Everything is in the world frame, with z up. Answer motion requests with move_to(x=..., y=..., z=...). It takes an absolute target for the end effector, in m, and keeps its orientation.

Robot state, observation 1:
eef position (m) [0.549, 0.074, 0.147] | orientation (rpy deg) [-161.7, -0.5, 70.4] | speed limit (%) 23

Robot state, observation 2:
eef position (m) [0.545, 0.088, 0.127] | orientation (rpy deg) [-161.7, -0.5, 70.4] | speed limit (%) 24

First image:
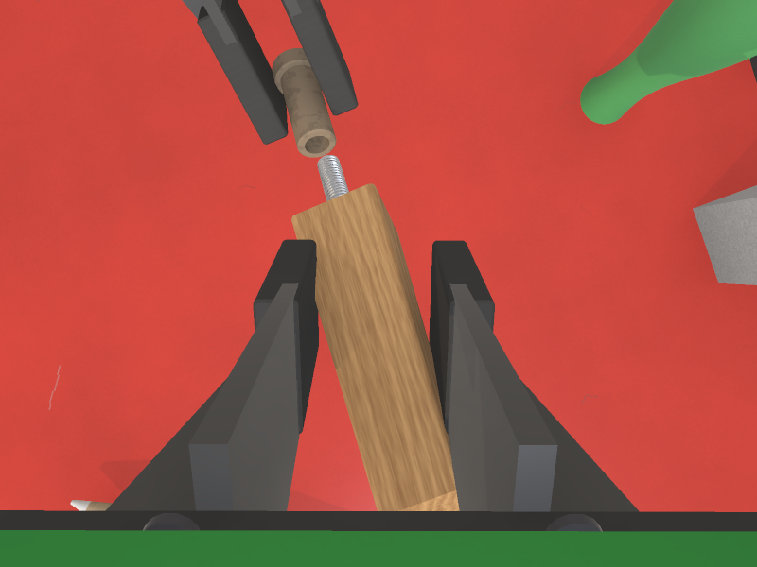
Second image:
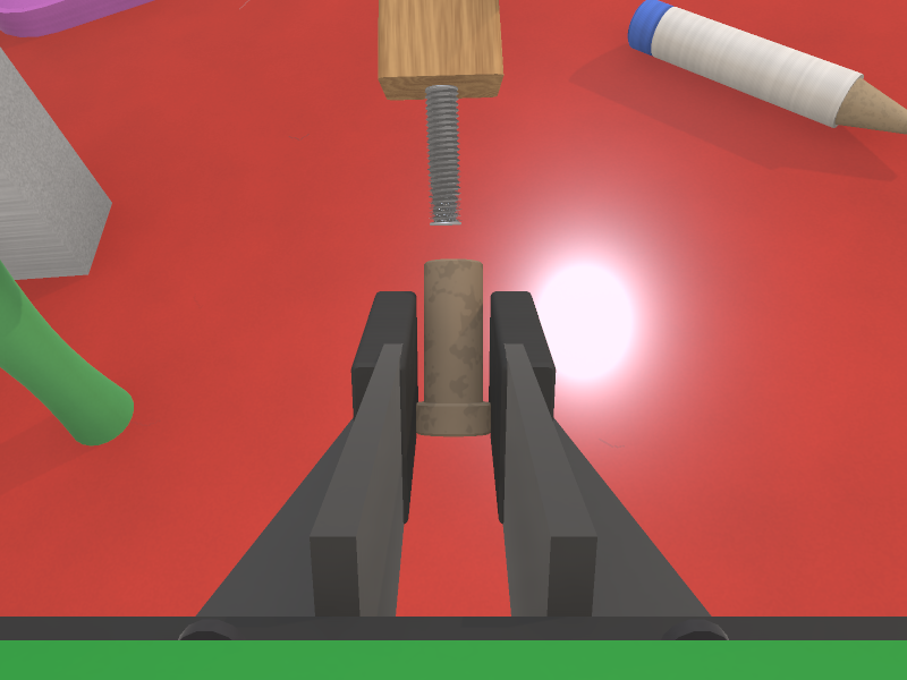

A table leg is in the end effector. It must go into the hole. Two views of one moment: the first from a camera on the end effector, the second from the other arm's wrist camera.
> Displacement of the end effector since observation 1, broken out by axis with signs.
[-0.004, 0.014, -0.020]
